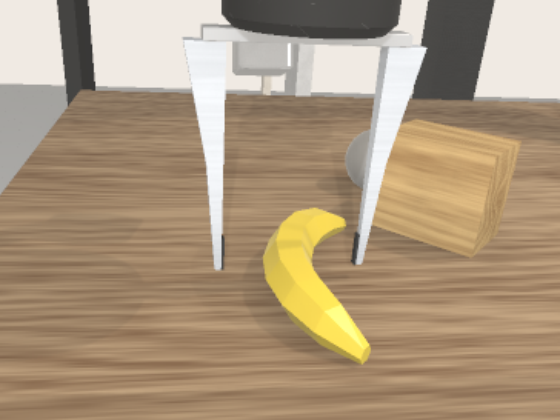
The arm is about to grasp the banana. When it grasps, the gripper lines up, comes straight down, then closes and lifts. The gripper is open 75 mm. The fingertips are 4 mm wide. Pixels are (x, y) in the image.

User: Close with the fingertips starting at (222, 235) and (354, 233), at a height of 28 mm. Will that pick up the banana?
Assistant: No
